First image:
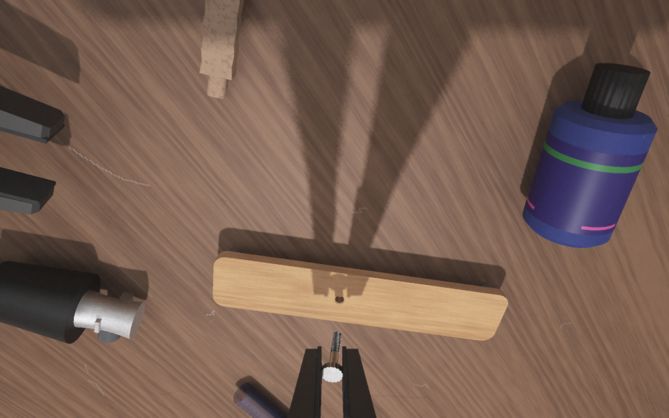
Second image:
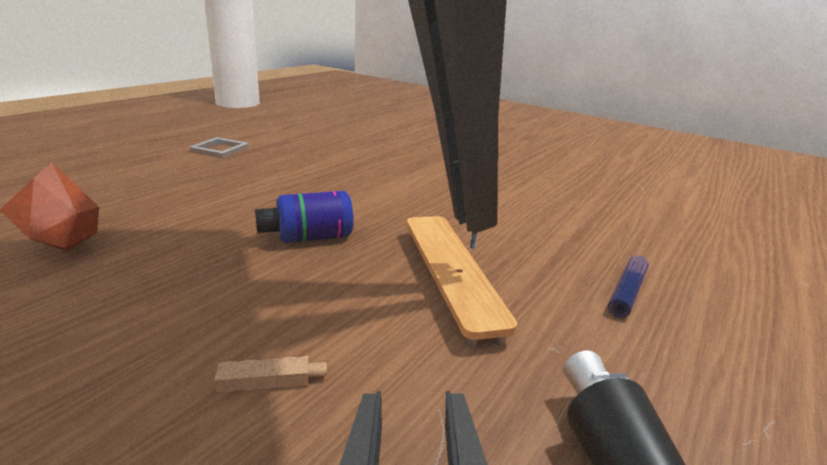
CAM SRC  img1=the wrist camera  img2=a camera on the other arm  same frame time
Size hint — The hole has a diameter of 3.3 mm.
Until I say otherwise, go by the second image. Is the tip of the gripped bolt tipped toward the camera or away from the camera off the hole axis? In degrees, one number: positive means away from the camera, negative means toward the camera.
+4

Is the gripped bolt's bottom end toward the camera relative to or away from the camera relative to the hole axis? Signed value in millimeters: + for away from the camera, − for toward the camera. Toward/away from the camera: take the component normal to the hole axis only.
+2.1

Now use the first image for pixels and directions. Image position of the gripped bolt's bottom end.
(337, 333)

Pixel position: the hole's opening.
(339, 300)

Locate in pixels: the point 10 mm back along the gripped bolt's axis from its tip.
(334, 356)

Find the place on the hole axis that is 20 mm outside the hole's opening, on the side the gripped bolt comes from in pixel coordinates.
(338, 340)

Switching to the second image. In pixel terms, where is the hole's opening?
(459, 270)

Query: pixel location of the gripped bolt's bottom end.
(472, 247)

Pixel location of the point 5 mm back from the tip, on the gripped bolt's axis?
(473, 238)

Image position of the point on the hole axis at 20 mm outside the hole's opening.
(463, 233)

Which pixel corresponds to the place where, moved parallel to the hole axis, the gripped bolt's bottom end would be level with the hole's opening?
(469, 269)

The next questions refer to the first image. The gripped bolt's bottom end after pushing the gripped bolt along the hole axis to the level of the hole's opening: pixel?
(337, 310)

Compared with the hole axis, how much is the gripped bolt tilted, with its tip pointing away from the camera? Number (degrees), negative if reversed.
0
